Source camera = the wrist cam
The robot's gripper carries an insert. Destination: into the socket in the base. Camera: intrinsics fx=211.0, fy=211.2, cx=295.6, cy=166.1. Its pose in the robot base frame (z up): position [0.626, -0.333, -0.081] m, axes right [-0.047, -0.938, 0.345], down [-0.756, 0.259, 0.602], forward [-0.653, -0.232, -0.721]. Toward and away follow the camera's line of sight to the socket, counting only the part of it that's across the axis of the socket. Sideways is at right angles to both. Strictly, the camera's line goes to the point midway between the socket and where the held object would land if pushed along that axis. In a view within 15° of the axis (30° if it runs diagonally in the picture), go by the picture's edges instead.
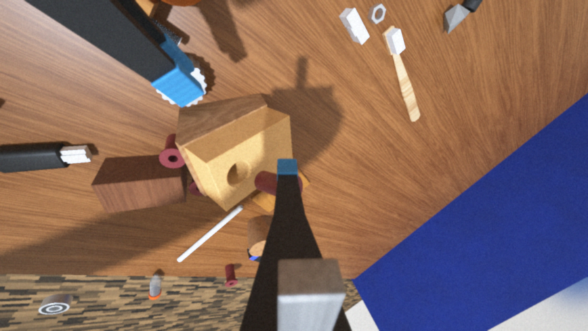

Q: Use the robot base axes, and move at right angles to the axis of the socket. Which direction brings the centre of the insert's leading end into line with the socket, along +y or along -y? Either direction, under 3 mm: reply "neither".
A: +y

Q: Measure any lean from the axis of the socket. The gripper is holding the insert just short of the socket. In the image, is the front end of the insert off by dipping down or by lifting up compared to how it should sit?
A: down

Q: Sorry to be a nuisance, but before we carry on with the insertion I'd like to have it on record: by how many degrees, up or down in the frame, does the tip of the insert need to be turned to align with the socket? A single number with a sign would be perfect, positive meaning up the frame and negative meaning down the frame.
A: +9.5°

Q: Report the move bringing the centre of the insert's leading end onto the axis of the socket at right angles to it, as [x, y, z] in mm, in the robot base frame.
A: [6.9, 8.5, 4.7]

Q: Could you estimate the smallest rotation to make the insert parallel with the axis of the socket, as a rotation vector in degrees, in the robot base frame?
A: [-2, -15, -8]

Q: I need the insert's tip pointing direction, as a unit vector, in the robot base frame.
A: [-0.29, 0.49, -0.82]

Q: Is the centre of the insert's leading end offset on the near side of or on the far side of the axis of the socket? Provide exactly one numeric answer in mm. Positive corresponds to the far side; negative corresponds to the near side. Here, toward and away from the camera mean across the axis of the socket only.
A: 11

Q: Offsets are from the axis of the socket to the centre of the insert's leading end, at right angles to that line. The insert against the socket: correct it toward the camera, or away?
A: toward the camera

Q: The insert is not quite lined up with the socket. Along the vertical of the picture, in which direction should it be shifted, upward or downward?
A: Downward

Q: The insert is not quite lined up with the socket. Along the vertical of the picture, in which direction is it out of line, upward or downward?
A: Upward

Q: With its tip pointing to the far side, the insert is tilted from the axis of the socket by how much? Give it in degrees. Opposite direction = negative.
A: 13.8

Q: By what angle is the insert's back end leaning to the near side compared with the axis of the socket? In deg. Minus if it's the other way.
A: 13.8
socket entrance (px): (239, 173)
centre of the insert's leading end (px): (262, 180)
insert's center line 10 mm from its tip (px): (271, 183)
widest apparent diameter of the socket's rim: 26 px
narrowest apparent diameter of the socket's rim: 18 px
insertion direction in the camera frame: [-0.76, -0.40, 0.52]
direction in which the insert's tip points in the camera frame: [-0.73, -0.15, 0.67]

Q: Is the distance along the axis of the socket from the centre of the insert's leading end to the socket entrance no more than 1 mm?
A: no
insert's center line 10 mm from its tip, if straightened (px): (272, 186)
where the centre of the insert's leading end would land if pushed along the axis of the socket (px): (251, 173)
